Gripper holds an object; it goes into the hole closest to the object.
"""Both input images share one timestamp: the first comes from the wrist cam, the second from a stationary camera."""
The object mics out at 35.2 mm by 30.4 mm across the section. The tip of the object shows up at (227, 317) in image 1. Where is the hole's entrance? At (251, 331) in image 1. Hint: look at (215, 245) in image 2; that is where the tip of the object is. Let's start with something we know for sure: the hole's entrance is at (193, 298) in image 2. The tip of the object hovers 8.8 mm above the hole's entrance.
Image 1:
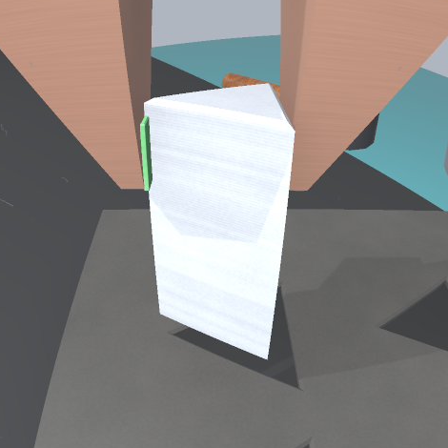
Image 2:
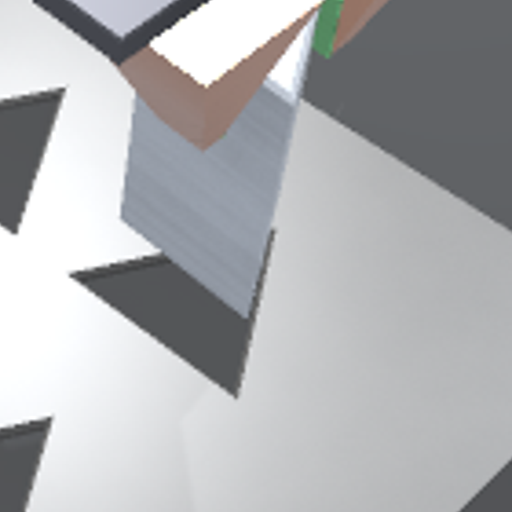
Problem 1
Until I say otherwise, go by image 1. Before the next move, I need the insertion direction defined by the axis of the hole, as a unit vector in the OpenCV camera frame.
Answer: [-0.02, 0.80, 0.60]
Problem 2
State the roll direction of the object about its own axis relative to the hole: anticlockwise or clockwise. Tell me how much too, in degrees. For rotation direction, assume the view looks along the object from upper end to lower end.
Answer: 1 deg clockwise
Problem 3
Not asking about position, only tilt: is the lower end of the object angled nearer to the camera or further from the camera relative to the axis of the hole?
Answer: nearer
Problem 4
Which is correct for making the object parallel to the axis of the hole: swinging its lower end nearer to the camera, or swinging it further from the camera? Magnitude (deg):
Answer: 3 deg further
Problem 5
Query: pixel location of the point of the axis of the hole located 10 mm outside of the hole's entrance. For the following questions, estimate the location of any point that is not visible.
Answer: (254, 310)
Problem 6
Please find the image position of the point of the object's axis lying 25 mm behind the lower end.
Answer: (230, 249)
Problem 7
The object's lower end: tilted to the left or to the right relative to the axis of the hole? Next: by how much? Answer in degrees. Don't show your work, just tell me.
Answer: 0 deg
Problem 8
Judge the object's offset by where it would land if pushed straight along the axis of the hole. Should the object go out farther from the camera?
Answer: Yes
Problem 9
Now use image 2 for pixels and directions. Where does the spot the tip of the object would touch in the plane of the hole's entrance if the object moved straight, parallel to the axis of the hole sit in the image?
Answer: (212, 273)
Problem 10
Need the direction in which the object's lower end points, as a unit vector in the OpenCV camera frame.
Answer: [-0.04, 0.63, 0.77]
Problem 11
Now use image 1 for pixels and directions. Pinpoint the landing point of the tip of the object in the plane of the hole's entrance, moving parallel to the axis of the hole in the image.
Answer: (227, 336)
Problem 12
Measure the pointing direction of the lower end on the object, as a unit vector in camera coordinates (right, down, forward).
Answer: [-0.02, 0.83, 0.55]
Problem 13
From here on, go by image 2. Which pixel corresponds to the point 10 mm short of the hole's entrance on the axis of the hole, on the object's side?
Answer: (196, 267)
